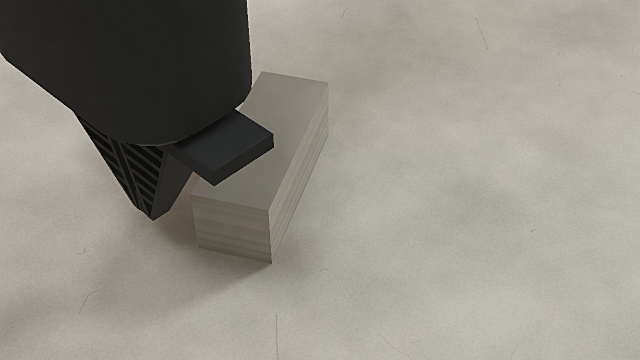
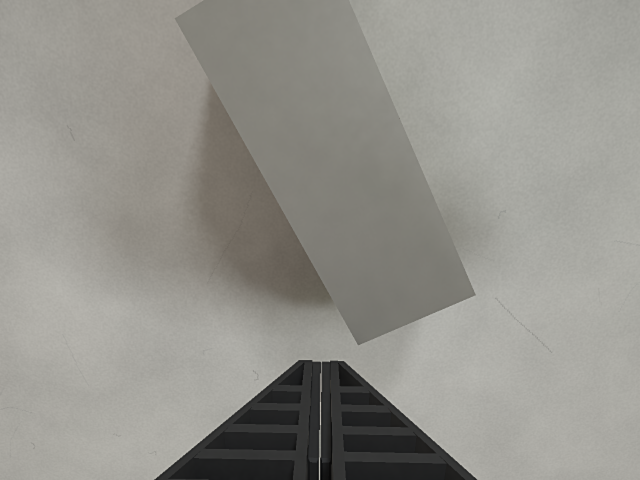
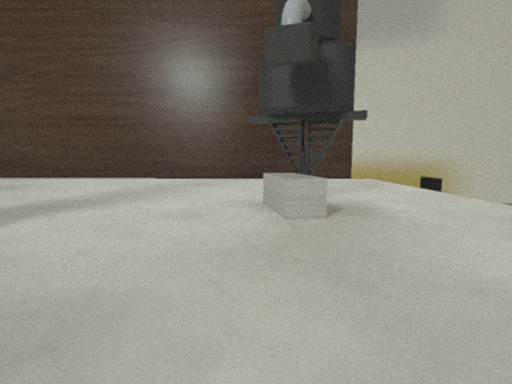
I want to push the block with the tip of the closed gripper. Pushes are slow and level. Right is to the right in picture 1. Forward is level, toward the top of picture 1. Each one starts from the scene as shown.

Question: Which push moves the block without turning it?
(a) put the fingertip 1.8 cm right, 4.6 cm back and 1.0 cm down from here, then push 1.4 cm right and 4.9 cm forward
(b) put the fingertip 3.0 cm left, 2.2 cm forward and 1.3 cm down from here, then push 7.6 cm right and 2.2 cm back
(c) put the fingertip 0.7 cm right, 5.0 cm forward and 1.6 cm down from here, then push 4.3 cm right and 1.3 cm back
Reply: (a)

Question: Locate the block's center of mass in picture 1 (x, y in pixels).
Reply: (266, 161)

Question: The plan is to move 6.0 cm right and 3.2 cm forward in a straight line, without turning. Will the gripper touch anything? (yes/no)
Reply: yes
